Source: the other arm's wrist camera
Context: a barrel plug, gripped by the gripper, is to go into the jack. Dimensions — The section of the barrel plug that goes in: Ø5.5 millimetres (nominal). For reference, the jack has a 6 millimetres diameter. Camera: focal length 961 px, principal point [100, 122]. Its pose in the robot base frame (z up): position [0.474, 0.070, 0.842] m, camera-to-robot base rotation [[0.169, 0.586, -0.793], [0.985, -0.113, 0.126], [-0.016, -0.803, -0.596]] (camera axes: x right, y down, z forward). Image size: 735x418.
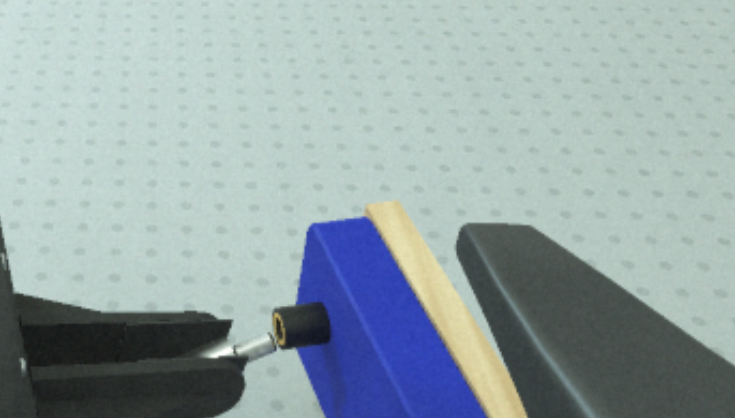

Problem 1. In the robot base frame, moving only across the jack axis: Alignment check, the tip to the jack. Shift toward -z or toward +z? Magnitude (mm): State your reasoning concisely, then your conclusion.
Move toward the bottom of the picture ≈ -2.7 mm, along [0.78, 0.00, -0.63]
Move away from the viewer ≈ -3.5 mm, along [-0.63, 0.00, -0.78]
z: -2.7 × -0.63 + -3.5 × -0.78 = 4.4 mm
Answer: 4.4 mm +z
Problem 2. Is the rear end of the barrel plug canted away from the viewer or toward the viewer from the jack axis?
Away
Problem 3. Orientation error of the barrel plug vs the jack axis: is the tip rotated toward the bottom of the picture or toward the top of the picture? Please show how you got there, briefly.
Tip at [274, 340]
10 mm back along its center line: [239, 355]
If it were straight, that would be at [237, 345]
The difference has a component of 9.5 px toward the bottom of the picture
At about 3.95 px/mm, that's 9.5 / 3.95 = 2.4 mm
Its rear end leans asin(2.4 / 10) = 14° that way, so its tip points toward the top of the picture
Answer: Up
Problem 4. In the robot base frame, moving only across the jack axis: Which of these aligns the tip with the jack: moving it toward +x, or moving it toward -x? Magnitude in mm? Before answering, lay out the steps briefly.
Move toward the bottom of the picture ≈ -2.7 mm, along [0.78, 0.00, -0.63]
Move away from the viewer ≈ -3.5 mm, along [-0.63, 0.00, -0.78]
x: -2.7 × 0.78 + -3.5 × -0.63 = 0.1 mm
Answer: 0.1 mm +x
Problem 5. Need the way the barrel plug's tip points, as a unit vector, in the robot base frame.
[-0.04, 0.94, 0.33]
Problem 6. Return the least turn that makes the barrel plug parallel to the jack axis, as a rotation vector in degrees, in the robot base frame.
[-19, 0, -3]
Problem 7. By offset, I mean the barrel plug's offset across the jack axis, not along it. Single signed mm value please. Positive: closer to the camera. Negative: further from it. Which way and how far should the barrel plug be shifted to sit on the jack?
3.5
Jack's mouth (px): [278, 328]
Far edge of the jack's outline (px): [275, 329]
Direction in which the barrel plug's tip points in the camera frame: [0.92, -0.40, -0.04]
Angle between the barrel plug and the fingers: 31°
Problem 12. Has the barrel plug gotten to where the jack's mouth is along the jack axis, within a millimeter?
Yes
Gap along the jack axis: 0.8 mm
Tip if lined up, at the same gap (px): [275, 329]
